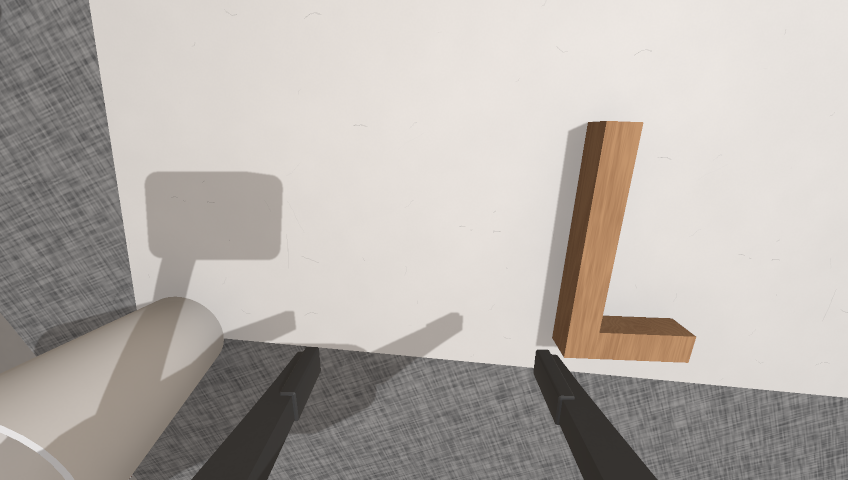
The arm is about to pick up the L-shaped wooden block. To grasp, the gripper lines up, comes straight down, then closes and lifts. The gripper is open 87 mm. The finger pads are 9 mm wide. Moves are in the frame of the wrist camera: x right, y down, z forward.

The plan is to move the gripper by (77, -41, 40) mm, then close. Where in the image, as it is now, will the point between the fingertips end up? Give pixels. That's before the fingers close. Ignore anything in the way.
(573, 254)

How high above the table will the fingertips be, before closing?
8 mm

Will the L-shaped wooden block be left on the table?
No.

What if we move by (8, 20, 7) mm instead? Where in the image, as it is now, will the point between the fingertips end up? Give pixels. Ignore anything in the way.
(446, 402)

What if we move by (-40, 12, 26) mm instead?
(343, 365)

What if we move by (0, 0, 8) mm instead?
(426, 353)

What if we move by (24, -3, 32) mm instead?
(473, 332)

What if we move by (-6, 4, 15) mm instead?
(413, 357)

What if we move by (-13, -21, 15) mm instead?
(398, 301)

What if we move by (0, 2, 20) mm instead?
(426, 350)

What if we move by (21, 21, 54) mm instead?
(464, 365)
